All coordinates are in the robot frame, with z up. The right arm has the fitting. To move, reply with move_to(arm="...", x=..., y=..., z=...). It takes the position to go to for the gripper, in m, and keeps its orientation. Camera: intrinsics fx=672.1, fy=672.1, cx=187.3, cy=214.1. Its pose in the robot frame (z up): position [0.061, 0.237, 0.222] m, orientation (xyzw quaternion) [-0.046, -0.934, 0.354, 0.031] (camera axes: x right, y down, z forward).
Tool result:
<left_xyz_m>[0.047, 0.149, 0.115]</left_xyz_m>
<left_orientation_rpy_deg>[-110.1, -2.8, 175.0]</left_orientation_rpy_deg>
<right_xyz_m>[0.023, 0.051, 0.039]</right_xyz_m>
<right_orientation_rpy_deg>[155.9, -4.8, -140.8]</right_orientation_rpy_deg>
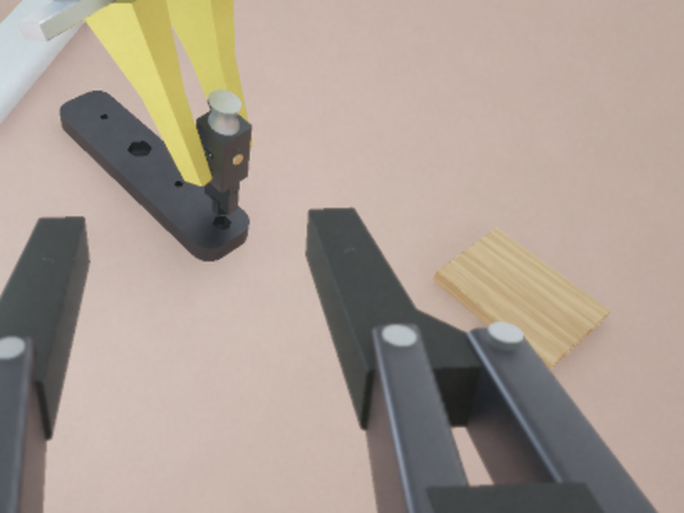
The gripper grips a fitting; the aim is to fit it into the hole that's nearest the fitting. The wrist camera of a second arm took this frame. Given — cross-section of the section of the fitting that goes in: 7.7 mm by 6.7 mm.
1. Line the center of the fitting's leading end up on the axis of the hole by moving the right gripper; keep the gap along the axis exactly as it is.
move_to(arm="right", x=0.023, y=0.056, z=0.039)
